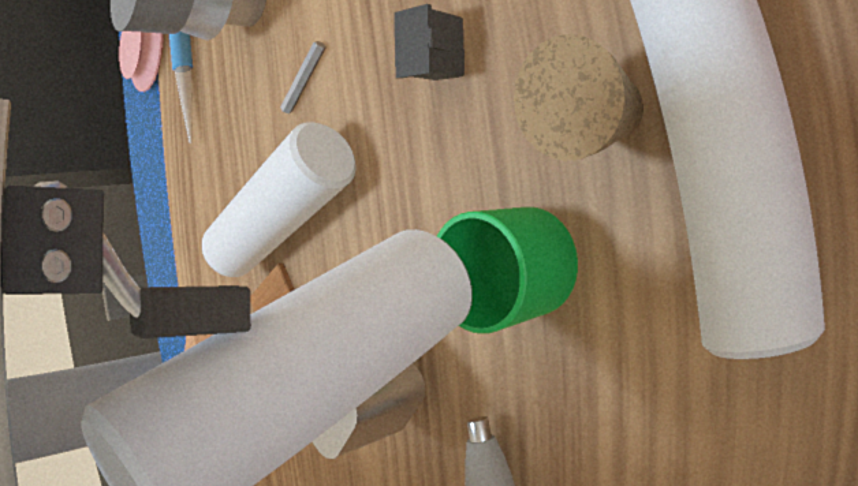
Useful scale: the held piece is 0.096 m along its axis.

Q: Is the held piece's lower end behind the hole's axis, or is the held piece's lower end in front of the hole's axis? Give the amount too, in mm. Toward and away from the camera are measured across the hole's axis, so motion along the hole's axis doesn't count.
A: Behind, 9.5 mm
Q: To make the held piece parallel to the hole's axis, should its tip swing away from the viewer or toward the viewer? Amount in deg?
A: Toward, 2.1°
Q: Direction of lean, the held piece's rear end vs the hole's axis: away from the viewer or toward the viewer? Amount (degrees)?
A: Toward, 2.1°
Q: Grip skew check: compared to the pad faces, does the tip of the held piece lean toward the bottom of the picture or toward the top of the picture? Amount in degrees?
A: Up, 21.9°
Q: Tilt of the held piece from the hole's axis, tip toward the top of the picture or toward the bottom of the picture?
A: Up
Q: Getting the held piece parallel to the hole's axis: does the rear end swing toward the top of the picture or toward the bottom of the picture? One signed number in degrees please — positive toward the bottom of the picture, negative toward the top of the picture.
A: -15.6
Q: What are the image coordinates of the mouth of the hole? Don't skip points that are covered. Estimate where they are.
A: (474, 273)
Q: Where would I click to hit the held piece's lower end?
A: (428, 279)
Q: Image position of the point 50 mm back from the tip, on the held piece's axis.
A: (295, 367)
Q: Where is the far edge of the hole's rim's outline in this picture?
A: (434, 281)
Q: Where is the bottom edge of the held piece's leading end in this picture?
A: (445, 321)
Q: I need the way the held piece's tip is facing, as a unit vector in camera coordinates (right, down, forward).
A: [0.66, -0.37, 0.65]
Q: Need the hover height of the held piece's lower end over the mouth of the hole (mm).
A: 8.2 mm
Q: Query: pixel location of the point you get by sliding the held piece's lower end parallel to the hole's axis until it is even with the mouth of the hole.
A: (448, 275)
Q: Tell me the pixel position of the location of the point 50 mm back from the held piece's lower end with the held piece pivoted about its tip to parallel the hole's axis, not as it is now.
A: (272, 309)
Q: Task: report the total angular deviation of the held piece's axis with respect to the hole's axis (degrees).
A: 15.7°
